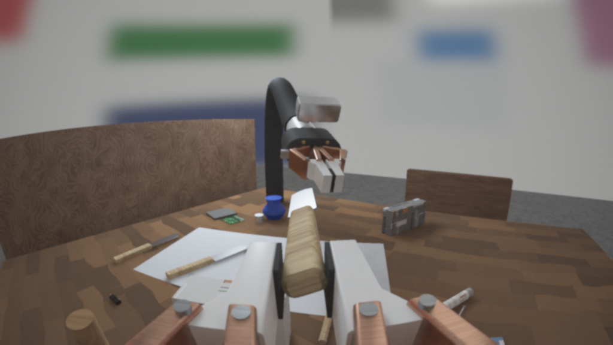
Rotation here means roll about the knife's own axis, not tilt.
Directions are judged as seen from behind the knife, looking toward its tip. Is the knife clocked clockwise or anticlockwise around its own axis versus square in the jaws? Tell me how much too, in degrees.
anticlockwise, 19 degrees
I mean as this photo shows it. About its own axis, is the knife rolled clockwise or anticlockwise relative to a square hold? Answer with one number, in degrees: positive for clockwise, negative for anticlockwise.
-19
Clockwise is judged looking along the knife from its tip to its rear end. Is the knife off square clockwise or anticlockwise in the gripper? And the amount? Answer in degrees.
clockwise, 19 degrees
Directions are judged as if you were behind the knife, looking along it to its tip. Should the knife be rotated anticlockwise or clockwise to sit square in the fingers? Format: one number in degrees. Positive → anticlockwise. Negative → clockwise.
-19
